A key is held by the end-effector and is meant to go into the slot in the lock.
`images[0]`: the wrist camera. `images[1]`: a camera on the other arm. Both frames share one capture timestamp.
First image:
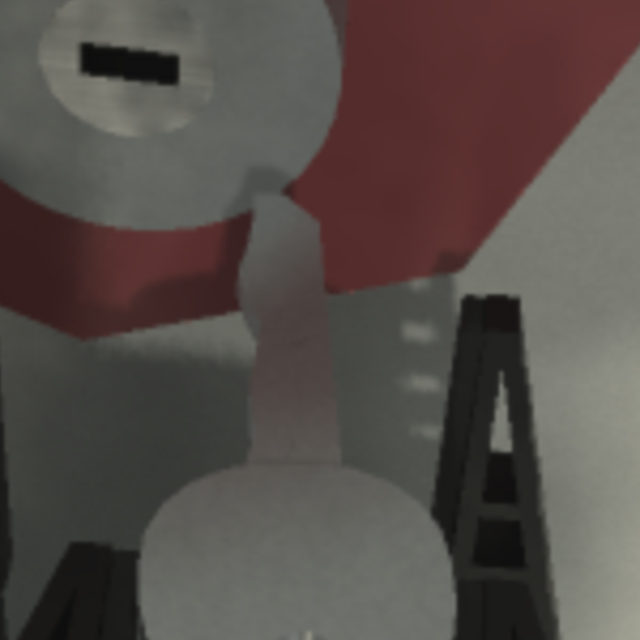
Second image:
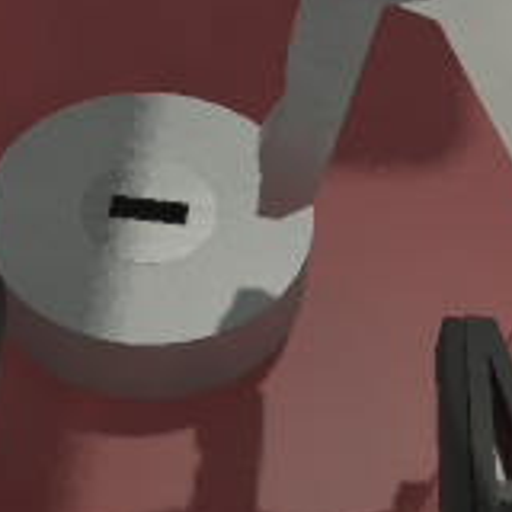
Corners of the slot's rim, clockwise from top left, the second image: (112, 194), (189, 203), (186, 226), (107, 217)
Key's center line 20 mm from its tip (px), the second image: (317, 48)
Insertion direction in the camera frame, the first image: [0.04, -0.78, 0.62]
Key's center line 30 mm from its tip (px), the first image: (290, 516)
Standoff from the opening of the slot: 8.1 mm
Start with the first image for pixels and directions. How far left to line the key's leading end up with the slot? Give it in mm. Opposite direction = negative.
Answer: 11.8
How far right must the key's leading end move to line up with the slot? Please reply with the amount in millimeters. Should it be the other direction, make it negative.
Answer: -11.8
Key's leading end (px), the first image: (267, 206)
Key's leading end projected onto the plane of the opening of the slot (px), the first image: (276, 138)
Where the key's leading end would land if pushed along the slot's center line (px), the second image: (262, 264)
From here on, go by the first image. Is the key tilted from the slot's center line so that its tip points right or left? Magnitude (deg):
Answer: Left, 8°
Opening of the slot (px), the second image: (149, 210)
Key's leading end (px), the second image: (268, 207)
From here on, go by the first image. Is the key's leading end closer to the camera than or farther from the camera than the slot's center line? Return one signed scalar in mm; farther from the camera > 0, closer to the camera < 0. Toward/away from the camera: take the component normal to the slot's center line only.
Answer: 4.1
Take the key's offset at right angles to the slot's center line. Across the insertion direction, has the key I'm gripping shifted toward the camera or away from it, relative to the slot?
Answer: It has shifted away from the camera.
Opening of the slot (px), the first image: (128, 64)
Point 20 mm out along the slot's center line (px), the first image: (92, 241)
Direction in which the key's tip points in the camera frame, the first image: [-0.08, -0.80, 0.59]
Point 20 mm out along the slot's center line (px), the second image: (149, 55)
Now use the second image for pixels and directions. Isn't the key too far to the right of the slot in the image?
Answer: Yes
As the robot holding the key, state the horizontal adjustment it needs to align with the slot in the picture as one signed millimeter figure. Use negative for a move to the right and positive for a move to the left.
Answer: +11.0 mm
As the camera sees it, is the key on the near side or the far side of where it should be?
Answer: the near side
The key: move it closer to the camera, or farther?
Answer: Farther
